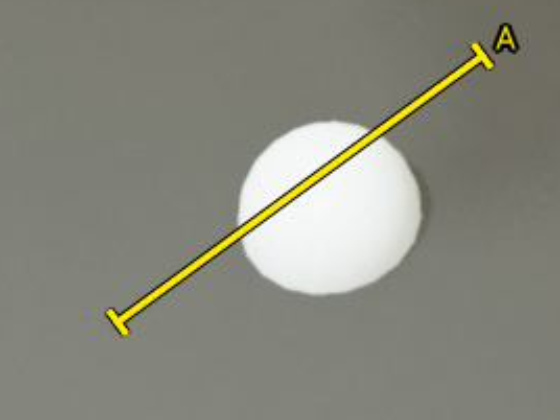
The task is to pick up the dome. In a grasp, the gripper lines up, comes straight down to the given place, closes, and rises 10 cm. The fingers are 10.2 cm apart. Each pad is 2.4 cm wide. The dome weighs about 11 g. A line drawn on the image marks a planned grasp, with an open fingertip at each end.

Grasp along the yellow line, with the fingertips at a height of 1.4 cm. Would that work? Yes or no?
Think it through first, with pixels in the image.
Open fingertips: (117, 322) and (482, 55)
Way in: clear.
The fingers overlap it by 0.6 cm from their tips.
They meet a corner or a slope.
That's too steep for friction to hold.
Answer: No
